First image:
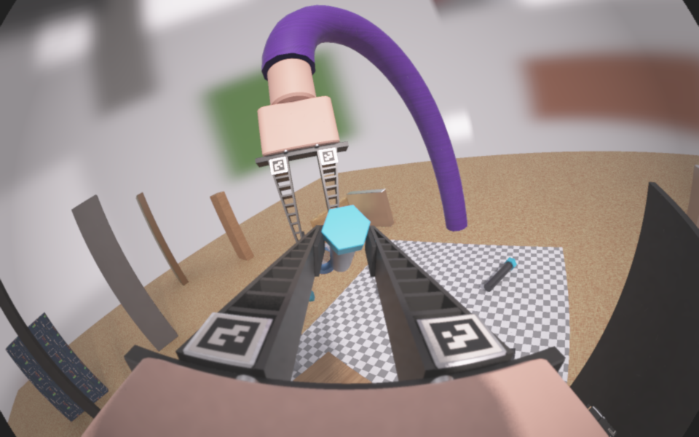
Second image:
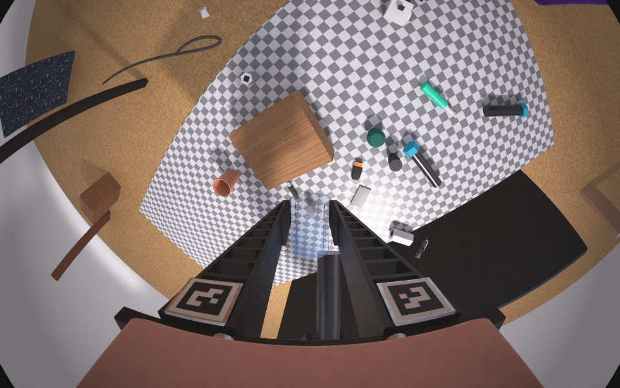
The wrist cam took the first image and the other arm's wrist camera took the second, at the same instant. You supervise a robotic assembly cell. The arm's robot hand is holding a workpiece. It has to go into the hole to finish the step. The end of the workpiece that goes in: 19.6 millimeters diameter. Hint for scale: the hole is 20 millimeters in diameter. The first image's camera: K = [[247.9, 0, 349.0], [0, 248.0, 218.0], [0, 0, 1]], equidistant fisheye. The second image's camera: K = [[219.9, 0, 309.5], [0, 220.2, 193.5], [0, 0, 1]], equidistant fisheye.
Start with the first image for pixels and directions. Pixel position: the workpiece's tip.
(340, 262)
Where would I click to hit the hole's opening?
(323, 260)
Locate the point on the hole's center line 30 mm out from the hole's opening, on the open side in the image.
(325, 265)
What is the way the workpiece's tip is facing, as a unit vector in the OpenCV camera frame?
[-0.07, 0.37, 0.93]
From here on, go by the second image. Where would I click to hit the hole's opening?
(309, 249)
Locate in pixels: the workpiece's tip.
(330, 252)
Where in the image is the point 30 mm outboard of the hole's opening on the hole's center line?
(309, 281)
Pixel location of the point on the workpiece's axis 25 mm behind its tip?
(329, 283)
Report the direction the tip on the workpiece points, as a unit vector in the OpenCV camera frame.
[0.00, -0.99, 0.10]
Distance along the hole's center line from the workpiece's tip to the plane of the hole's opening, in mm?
5 mm
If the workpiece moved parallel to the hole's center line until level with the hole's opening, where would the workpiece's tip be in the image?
(330, 246)
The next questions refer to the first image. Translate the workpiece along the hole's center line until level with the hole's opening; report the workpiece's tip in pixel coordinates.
(339, 261)
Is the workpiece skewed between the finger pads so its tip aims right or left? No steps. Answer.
Left
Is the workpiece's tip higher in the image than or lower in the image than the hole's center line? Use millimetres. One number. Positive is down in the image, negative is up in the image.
1
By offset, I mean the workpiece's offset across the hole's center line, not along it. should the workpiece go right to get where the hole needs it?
no
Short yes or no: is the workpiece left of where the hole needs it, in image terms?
No
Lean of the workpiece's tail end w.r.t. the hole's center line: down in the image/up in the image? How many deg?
21 degrees up
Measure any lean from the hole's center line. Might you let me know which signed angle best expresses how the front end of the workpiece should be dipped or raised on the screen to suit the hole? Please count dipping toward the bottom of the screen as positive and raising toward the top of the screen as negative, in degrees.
-21°
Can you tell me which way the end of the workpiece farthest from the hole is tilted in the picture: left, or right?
Left
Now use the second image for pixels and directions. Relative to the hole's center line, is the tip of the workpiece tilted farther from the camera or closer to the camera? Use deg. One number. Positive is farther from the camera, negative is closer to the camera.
22
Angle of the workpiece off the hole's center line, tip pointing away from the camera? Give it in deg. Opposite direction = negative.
22
